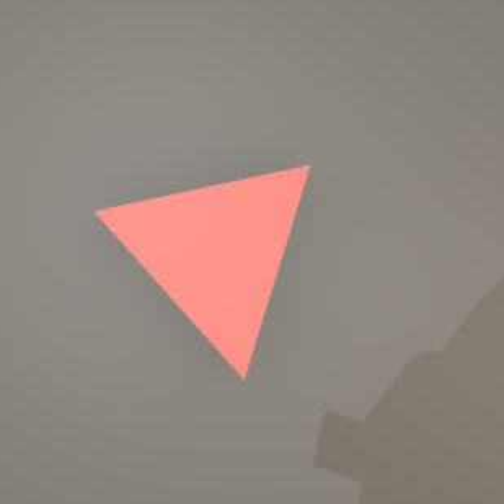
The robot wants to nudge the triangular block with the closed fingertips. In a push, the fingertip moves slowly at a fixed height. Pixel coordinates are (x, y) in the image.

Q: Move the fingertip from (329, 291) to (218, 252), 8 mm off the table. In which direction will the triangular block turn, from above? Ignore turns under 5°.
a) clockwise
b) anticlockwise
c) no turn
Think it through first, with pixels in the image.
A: In the image, it goes mostly left.
The center of mass is at (215, 251).
The push's line passes through the center of mass.
Pushing left, through the center of mass, slides it with almost no turn.
Answer: c
